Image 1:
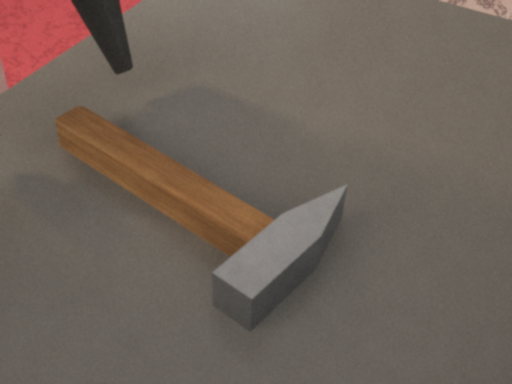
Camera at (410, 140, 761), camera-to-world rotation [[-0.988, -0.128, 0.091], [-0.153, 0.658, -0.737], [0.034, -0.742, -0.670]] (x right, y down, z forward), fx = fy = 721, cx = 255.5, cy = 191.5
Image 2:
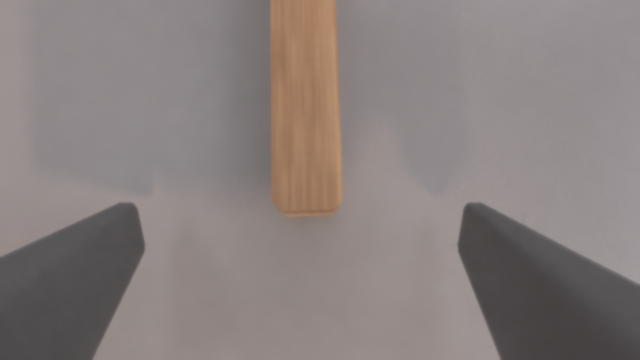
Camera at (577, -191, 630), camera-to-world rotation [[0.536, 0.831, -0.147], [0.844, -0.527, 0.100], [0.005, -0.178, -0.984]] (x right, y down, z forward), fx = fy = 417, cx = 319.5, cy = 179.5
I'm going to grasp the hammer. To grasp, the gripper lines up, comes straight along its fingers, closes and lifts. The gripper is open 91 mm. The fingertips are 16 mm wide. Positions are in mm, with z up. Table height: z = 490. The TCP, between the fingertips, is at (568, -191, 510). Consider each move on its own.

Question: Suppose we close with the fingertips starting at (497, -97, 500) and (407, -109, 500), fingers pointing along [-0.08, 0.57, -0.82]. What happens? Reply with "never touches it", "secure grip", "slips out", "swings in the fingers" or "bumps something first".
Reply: bumps something first

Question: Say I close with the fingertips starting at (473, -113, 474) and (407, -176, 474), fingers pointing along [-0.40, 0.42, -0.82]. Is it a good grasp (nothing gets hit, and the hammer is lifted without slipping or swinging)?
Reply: No.

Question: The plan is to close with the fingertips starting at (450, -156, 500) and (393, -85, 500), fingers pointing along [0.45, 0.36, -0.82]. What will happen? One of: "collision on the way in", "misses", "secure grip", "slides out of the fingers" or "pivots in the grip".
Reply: secure grip

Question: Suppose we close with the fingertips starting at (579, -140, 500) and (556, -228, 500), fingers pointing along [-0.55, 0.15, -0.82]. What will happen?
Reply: It slips out of the fingers as they lift.

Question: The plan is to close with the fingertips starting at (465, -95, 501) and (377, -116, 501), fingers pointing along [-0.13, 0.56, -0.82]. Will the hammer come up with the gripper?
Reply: No

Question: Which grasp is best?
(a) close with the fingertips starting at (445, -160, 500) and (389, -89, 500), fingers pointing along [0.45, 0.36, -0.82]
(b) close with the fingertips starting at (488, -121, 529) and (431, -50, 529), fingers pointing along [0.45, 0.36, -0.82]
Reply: (a)

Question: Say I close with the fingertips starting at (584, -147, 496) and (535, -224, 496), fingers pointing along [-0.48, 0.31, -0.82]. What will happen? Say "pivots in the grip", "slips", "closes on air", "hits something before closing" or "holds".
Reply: pivots in the grip

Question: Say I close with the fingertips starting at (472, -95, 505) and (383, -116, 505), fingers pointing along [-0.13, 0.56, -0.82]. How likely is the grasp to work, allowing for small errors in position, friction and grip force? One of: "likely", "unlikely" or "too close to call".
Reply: unlikely

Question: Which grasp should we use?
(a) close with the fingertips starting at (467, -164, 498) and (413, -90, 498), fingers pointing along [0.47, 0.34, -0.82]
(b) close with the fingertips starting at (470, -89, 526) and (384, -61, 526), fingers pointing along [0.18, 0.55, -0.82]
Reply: (a)
